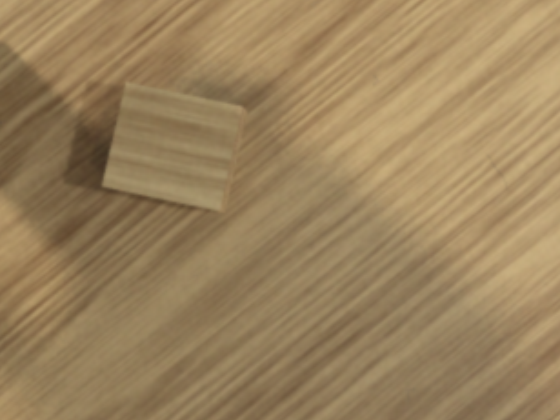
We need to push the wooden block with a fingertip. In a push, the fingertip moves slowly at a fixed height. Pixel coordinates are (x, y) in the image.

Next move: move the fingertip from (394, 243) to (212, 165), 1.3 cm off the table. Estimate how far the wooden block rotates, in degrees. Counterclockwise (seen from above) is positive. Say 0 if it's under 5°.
0
